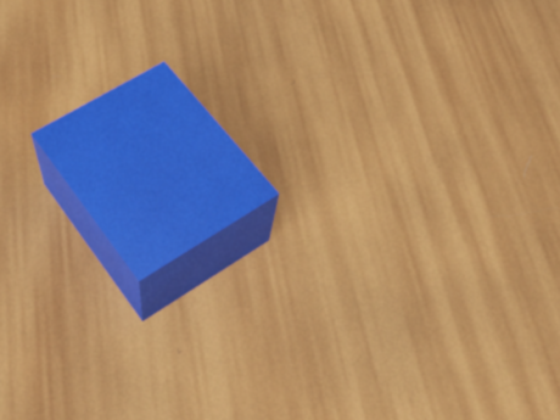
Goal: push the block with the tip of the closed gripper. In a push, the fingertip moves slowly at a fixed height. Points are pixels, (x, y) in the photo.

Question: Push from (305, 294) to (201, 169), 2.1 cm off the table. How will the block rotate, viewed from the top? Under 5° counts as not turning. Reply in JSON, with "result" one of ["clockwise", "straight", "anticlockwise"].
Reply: {"result": "anticlockwise"}
